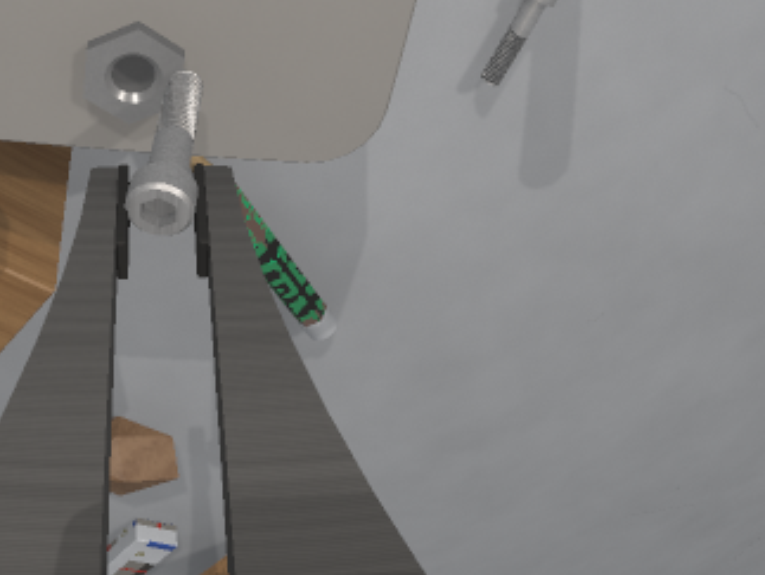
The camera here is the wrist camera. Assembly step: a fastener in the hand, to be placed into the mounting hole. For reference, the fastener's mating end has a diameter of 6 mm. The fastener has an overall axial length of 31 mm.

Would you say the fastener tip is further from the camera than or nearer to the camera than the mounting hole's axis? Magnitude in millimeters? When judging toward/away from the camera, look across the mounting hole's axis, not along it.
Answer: further, 0.5 mm
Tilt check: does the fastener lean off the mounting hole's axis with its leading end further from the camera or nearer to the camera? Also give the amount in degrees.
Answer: nearer, 1°
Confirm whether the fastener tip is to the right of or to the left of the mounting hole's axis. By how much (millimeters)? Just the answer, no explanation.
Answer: right, 8.4 mm
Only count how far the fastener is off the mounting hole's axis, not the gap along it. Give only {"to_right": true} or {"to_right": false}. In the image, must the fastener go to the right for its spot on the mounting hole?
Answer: {"to_right": false}
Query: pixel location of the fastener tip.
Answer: (185, 84)
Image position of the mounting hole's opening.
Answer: (133, 78)
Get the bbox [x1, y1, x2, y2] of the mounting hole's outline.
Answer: [111, 59, 155, 96]
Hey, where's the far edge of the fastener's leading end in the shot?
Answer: (185, 99)
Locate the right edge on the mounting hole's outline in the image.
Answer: (155, 77)
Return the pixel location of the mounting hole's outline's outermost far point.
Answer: (134, 96)
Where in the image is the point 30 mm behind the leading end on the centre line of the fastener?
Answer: (160, 206)
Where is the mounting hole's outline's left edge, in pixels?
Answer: (111, 78)
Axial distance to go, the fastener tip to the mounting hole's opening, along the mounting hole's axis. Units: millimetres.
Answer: 1.6 mm
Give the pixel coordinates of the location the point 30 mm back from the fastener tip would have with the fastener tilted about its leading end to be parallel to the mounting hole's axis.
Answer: (194, 204)
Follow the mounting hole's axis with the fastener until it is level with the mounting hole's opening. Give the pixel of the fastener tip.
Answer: (185, 79)
